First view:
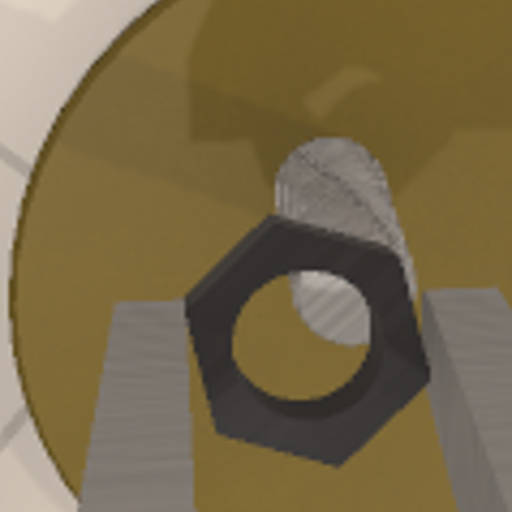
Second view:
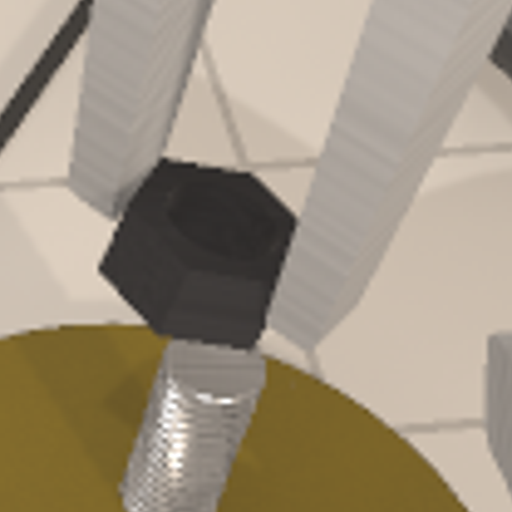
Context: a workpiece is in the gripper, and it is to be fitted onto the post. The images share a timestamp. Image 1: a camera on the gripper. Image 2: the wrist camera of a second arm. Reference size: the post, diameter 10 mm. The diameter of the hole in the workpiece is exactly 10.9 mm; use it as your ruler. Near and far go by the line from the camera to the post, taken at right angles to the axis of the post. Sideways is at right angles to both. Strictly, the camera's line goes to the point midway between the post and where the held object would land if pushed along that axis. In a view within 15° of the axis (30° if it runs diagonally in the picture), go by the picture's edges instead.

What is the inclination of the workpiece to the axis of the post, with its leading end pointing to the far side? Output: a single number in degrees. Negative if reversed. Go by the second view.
-14

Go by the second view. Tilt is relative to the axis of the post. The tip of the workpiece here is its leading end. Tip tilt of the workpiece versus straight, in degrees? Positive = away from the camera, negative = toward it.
-14°

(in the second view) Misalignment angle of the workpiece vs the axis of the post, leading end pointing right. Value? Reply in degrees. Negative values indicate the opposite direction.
-6

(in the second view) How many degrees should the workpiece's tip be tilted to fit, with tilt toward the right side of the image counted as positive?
6°

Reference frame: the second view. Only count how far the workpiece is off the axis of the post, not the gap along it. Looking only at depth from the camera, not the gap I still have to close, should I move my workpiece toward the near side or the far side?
Toward the near side.

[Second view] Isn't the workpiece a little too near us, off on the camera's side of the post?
No

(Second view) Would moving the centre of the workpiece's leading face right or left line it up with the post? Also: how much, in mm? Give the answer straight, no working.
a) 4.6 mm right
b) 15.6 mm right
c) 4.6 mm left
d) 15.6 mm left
a

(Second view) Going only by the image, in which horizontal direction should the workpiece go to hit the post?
Rightward
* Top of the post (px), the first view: (355, 291)
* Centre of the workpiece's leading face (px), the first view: (299, 329)
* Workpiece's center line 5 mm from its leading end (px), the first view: (304, 339)
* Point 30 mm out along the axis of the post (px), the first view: (397, 467)
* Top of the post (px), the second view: (216, 360)
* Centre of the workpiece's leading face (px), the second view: (189, 287)
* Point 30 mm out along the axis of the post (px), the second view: (288, 156)
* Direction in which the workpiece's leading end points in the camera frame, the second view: [-0.23, 0.73, 0.64]
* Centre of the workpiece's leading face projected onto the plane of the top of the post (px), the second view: (174, 331)
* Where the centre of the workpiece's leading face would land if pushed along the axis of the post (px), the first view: (293, 294)

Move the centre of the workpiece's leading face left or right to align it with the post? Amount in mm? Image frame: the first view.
Right, 4.8 mm
